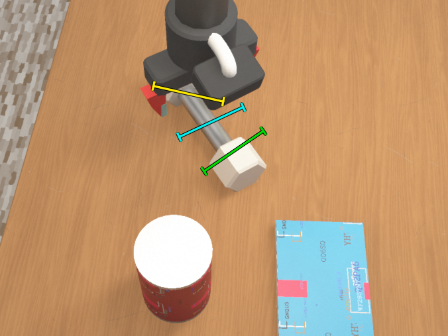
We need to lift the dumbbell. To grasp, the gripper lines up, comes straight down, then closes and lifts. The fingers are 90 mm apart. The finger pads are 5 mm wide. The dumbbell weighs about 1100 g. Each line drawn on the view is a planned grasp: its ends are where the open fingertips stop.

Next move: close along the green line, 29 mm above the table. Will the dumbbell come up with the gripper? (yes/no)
no
